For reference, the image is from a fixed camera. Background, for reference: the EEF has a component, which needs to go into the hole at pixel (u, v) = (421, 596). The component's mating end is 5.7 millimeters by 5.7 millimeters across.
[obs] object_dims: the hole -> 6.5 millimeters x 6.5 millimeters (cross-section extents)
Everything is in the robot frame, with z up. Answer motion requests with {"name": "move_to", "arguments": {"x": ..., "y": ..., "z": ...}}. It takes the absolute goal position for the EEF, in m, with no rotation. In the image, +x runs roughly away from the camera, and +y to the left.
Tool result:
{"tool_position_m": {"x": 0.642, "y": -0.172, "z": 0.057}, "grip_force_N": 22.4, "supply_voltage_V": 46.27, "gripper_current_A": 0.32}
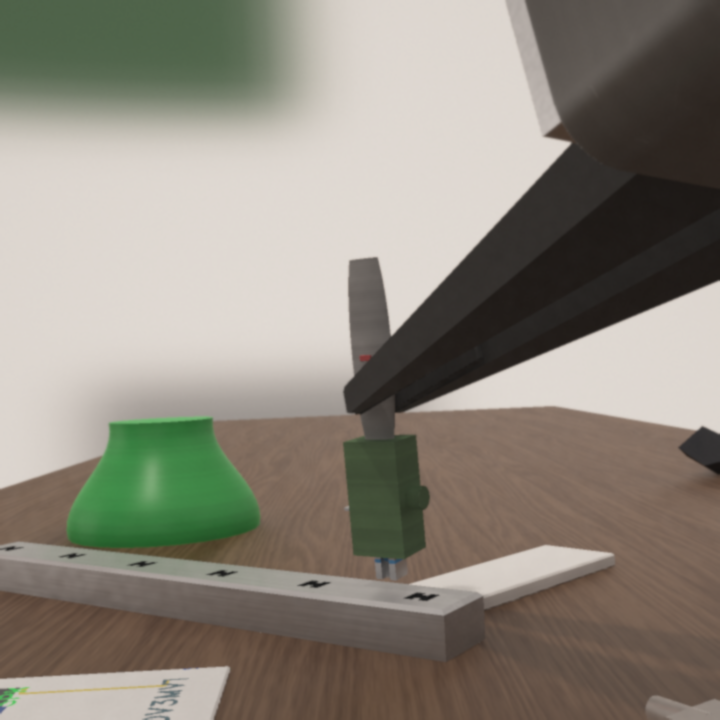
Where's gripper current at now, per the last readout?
0.32 A

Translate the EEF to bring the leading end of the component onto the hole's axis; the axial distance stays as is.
{"name": "move_to", "arguments": {"x": 0.630, "y": -0.178, "z": 0.057}}
